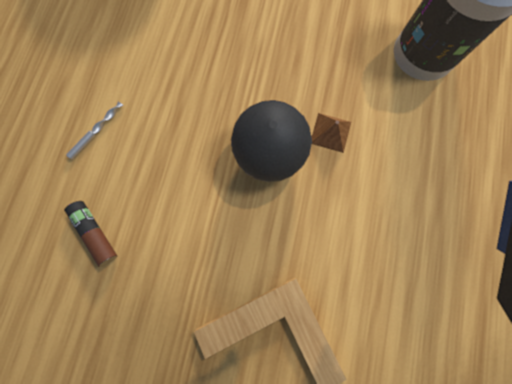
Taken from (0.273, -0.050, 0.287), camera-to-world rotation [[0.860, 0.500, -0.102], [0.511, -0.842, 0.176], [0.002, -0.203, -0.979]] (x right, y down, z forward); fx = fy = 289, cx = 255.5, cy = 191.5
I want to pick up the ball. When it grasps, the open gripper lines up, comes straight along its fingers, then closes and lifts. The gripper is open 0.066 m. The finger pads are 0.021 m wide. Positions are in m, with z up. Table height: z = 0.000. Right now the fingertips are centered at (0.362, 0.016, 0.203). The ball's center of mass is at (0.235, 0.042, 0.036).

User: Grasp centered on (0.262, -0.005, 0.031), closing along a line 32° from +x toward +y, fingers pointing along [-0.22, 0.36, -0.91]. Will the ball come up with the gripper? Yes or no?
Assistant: No
